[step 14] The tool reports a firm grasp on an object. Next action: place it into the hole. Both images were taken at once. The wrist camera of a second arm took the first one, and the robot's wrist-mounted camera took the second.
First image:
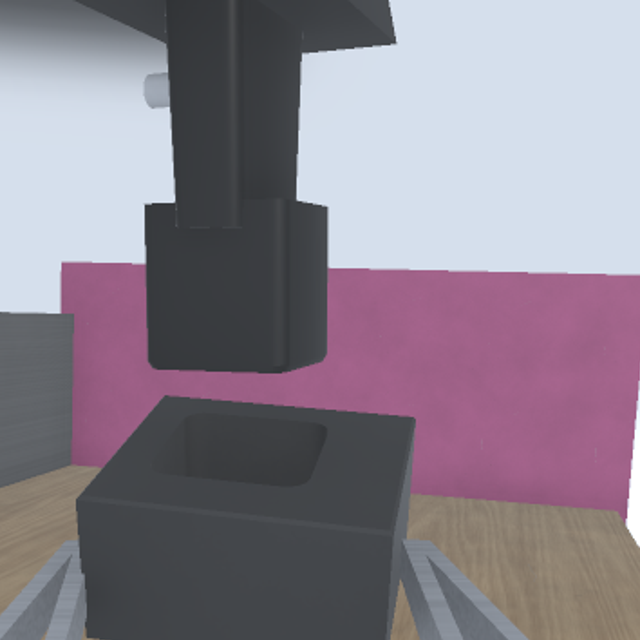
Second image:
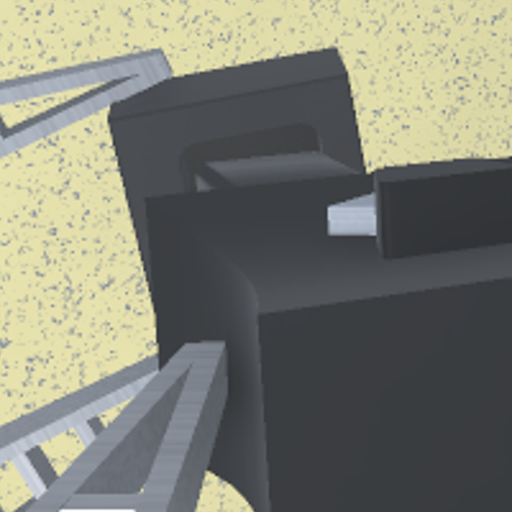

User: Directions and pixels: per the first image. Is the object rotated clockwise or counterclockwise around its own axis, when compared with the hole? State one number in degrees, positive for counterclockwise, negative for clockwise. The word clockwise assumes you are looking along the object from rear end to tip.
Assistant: -8.5

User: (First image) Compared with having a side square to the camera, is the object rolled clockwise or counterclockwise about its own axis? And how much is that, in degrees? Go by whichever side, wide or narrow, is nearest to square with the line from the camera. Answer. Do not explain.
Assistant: Clockwise, 22.0°

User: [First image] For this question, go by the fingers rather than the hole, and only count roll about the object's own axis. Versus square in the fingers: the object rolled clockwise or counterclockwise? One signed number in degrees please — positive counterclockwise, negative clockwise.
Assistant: 2.0

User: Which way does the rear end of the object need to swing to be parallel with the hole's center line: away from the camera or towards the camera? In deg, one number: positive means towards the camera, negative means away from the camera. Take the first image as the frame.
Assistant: 14.0

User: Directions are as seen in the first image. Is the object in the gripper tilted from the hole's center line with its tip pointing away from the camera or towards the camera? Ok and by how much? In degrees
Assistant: Towards, 14.0°

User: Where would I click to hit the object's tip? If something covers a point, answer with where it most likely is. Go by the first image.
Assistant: (239, 364)

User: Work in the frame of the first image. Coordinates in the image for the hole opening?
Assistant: (242, 446)

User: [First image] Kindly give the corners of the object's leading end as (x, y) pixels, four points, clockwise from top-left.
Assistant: (146, 369), (205, 357), (326, 360), (281, 373)

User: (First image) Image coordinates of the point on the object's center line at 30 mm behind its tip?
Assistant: (238, 117)

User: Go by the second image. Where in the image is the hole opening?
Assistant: (260, 200)

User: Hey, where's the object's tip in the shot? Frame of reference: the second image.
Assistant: (264, 221)

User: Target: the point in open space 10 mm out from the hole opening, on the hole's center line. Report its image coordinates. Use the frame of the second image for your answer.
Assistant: (262, 222)

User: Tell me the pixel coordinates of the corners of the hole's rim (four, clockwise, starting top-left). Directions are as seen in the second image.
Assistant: (174, 147), (316, 119), (342, 251), (204, 279)

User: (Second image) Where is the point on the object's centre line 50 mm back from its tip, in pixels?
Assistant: (388, 318)

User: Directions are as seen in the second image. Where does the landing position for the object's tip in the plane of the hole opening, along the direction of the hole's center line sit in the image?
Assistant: (261, 197)

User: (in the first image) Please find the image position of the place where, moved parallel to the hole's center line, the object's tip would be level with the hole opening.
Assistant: (239, 445)

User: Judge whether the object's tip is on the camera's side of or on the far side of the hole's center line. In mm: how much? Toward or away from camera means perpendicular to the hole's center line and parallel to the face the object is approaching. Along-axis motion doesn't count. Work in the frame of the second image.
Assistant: Camera's side, 0.4 mm
